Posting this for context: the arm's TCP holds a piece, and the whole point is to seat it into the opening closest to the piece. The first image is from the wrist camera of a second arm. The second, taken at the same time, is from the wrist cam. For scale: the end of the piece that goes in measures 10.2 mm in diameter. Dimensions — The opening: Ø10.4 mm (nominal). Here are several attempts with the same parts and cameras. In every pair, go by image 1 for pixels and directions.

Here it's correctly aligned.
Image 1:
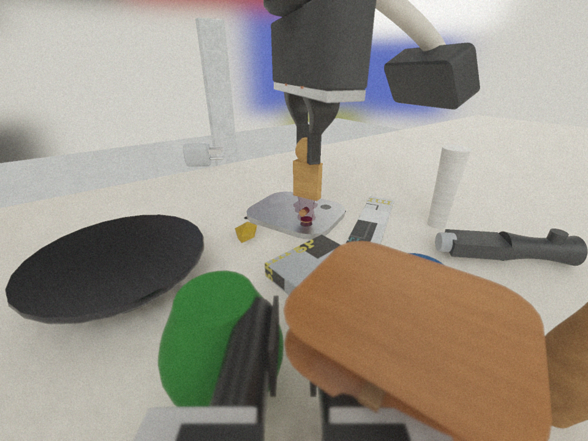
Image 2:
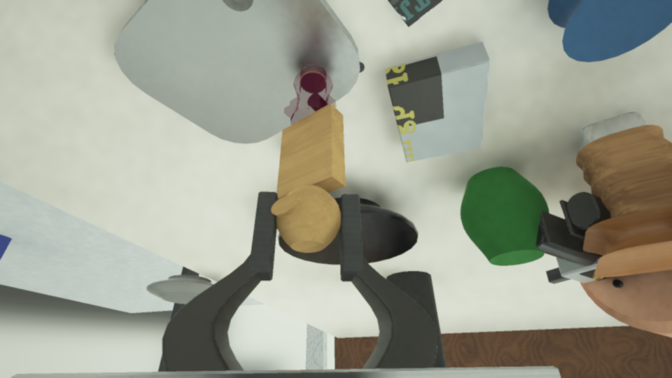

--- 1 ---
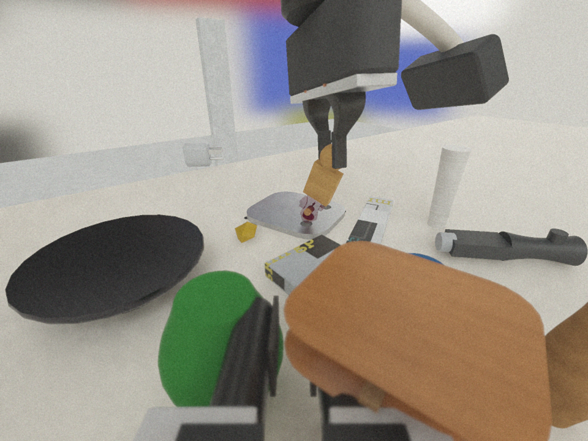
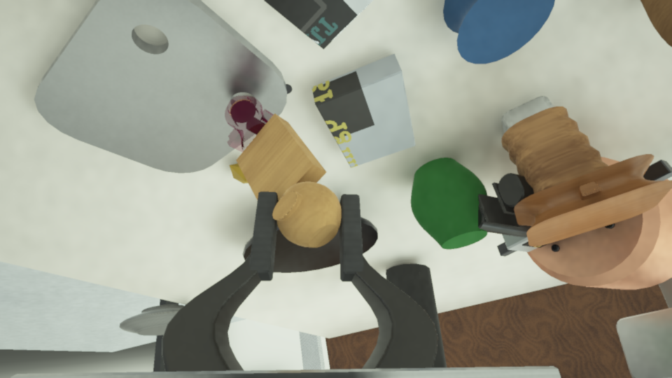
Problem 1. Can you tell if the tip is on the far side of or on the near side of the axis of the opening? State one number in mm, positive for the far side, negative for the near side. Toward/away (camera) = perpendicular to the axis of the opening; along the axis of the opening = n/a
+1.7

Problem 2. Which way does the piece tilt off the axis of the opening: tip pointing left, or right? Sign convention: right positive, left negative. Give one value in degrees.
-16.5

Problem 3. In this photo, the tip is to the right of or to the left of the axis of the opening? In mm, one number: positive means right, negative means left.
+0.4
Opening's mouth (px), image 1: (306, 223)
